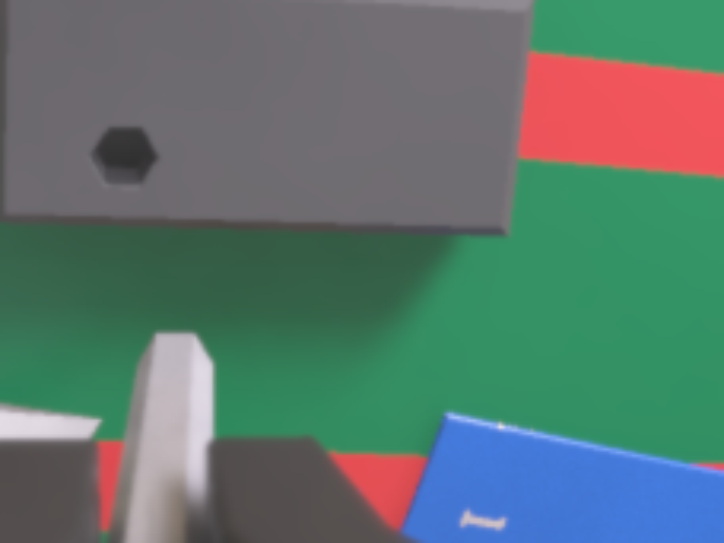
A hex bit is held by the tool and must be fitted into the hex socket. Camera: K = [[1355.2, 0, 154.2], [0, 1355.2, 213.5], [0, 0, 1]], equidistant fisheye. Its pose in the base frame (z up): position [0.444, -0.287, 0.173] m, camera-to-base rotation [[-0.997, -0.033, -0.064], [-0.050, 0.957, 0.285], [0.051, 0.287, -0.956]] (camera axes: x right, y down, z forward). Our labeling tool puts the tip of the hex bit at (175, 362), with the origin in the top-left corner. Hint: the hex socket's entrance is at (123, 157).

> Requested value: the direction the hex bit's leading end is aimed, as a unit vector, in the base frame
[-0.10, 0.11, -0.99]
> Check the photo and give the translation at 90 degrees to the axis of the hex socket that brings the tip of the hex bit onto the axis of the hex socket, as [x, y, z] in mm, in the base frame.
[4.6, -12.1, 0.0]
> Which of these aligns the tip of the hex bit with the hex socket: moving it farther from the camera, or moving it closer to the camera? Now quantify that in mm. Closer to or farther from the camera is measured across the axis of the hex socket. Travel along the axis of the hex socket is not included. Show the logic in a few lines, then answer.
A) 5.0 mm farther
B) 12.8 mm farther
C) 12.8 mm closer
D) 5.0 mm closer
Leading end at (175, 362), hex socket at (123, 157)
Gap along the axis ≈ 33.6 mm
Pushed straight in, it lands at (157, 255)
Its miss has a component of 101.4 px farther from the camera
Scale that way ≈ 7.94 px/mm
Offset = 101.4 / 7.94 = 12.8 mm
So: C
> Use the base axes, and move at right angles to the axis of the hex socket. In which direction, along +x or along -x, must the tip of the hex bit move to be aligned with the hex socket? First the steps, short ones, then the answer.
Move right ≈ -2.3 mm, along [-0.98, -0.19, 0.00]
Move farther from the camera ≈ -12.8 mm, along [-0.19, 0.98, 0.00]
x: -2.3 × -0.98 + -12.8 × -0.19 = 4.7 mm
So: +x
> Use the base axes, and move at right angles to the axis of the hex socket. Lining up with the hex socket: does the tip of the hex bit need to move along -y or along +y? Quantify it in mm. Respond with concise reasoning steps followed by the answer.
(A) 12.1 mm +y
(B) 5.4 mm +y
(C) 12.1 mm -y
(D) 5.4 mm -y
Move right ≈ -2.3 mm, along [-0.98, -0.19, 0.00]
Move farther from the camera ≈ -12.8 mm, along [-0.19, 0.98, 0.00]
y: -2.3 × -0.19 + -12.8 × 0.98 = -12.1 mm
So: C
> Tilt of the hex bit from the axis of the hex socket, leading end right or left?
Right
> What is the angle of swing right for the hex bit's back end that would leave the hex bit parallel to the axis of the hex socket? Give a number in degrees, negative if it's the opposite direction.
4
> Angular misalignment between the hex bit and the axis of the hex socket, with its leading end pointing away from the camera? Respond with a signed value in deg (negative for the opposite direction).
7
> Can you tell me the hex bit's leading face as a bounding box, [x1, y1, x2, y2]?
[145, 336, 205, 389]
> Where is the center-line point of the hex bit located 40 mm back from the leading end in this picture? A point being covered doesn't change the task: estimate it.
(161, 521)
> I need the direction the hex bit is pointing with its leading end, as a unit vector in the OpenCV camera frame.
[0.04, -0.17, 0.98]
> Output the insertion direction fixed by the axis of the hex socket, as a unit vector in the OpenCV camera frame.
[-0.05, -0.29, 0.96]
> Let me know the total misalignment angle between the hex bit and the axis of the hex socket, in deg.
8 degrees
